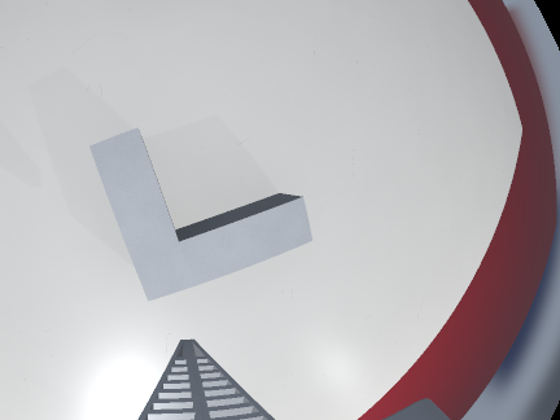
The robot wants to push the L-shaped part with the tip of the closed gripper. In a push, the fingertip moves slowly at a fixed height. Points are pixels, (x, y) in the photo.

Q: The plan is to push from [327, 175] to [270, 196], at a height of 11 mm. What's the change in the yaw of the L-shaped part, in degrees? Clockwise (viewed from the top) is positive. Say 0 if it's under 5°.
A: 0
